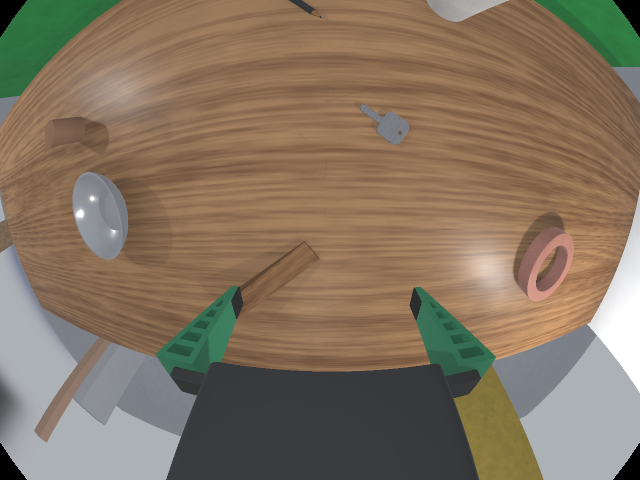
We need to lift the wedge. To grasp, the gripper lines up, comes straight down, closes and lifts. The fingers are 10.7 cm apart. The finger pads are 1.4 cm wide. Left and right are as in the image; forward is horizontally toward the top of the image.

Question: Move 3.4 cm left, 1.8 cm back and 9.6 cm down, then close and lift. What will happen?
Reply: It slips out of the fingers as they lift.

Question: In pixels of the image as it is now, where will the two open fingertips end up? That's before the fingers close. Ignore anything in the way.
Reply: [242, 251] and [346, 252]
